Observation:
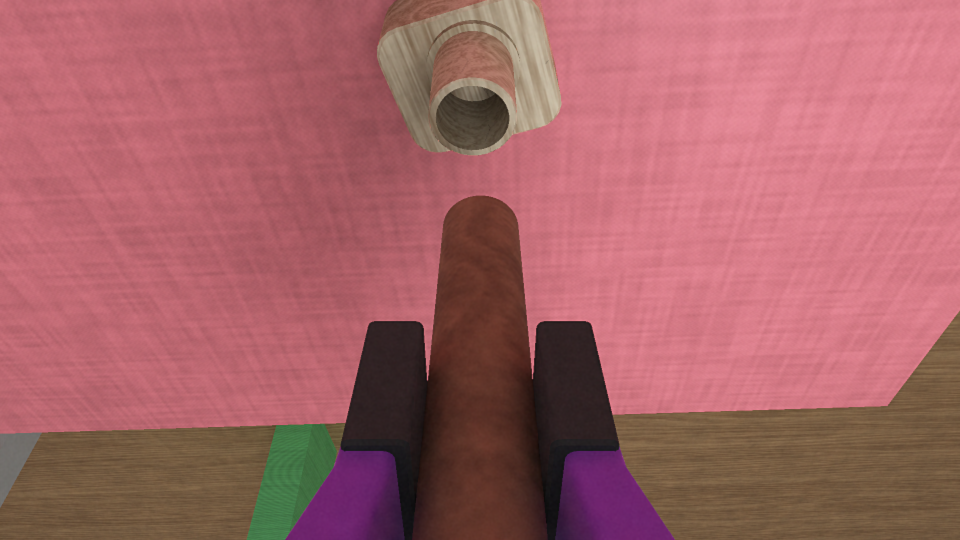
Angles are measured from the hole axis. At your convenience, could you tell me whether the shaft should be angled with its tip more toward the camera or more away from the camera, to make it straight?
Toward
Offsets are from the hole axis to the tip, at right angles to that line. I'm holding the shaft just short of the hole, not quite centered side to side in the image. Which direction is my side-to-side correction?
Leftward.
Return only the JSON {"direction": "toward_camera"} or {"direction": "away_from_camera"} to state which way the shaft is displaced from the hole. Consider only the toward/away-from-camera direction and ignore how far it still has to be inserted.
{"direction": "away_from_camera"}
